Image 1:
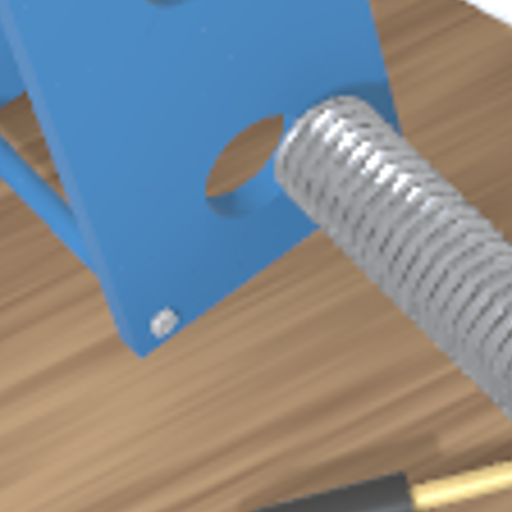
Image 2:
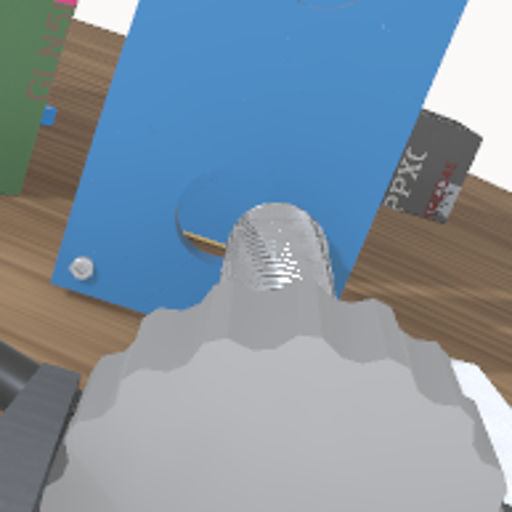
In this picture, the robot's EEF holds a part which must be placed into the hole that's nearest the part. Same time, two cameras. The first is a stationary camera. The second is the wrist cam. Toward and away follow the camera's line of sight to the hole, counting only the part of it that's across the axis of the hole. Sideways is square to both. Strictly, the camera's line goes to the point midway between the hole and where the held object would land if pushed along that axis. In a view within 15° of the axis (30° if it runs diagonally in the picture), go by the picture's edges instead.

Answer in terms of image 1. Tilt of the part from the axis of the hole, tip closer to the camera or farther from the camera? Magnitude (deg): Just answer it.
1° farther

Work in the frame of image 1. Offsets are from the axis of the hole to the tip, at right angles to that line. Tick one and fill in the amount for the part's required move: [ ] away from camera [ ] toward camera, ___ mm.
Toward camera, 5 mm

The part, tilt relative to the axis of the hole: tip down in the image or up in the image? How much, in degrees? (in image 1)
1° up

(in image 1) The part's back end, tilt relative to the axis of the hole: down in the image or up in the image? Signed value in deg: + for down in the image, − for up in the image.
+1
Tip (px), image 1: (321, 143)
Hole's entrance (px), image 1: (256, 166)
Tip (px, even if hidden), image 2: (276, 249)
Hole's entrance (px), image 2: (226, 218)
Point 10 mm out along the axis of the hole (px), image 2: (225, 233)
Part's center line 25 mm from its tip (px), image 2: (276, 292)
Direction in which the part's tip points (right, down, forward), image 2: [-0.01, -0.50, 0.87]
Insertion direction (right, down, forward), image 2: [-0.03, -0.51, 0.86]
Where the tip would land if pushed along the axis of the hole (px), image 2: (276, 245)
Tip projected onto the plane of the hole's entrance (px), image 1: (312, 134)

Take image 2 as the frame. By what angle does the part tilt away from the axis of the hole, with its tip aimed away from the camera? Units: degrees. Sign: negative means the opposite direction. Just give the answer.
+1

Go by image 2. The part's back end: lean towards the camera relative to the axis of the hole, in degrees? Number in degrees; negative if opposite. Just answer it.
+1
